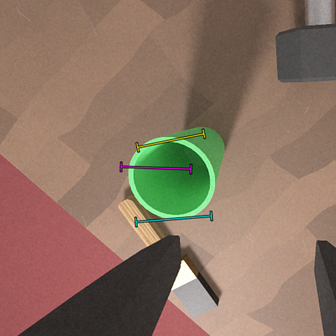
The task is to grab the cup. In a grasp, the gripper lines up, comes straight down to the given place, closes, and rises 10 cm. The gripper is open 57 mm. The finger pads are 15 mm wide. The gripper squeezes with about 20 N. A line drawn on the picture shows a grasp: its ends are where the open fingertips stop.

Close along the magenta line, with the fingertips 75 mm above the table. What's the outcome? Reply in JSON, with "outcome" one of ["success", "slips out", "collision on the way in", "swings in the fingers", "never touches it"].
{"outcome": "success"}
